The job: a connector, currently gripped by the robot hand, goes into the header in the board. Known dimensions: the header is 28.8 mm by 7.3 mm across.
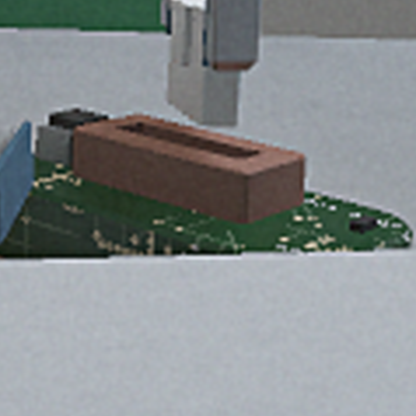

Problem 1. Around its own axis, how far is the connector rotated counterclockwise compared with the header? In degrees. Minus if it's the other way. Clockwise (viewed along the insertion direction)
-38
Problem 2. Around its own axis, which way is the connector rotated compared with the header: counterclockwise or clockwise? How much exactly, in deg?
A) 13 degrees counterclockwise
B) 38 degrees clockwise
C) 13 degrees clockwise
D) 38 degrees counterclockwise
B
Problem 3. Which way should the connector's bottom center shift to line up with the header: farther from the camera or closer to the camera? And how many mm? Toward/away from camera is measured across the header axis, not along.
Can't tell exactly from this view: probably between 7.0 mm closer and 4.0 mm farther. I'd look again from closer, or from another side.
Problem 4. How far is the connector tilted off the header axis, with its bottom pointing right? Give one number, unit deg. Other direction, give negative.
-1
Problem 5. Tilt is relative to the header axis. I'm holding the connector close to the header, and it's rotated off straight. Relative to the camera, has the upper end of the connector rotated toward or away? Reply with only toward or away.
away
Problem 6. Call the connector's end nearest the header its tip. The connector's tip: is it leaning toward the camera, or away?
toward
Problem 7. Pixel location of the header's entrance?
(187, 140)
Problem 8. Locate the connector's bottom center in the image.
(199, 114)
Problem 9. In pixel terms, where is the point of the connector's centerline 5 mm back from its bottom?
(201, 86)
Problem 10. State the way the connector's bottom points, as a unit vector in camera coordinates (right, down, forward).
[-0.07, 0.99, 0.11]
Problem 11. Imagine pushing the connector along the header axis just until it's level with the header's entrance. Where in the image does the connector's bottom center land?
(198, 137)
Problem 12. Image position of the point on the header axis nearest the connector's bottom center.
(189, 116)
